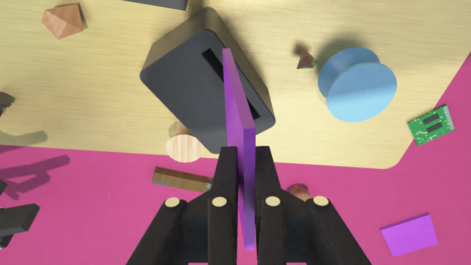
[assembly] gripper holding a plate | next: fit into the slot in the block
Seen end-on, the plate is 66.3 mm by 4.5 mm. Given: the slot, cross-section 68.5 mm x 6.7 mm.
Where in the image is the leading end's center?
[228, 99]
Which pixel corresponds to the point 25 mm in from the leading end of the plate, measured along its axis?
[232, 120]
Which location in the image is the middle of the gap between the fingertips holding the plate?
[245, 166]
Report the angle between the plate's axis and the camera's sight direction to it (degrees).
28
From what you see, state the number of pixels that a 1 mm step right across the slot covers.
1.4
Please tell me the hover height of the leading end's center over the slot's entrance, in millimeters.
31
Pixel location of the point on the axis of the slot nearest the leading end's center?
[235, 112]
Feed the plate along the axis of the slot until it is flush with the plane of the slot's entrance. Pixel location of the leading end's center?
[227, 76]
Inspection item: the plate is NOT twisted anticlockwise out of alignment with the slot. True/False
True
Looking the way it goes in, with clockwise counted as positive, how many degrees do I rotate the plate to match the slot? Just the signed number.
-31
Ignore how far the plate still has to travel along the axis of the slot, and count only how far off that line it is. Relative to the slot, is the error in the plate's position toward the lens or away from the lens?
Toward the lens
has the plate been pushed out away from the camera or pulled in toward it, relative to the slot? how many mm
pulled in toward the camera, 10 mm
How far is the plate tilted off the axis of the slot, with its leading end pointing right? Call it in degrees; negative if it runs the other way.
-4
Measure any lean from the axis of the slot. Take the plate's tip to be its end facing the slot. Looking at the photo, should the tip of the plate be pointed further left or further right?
It should be pointed further right.
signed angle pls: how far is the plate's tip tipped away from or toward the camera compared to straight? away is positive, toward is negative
+6°
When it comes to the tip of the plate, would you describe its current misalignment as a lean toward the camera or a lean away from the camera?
Away
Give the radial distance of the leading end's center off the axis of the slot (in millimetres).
11
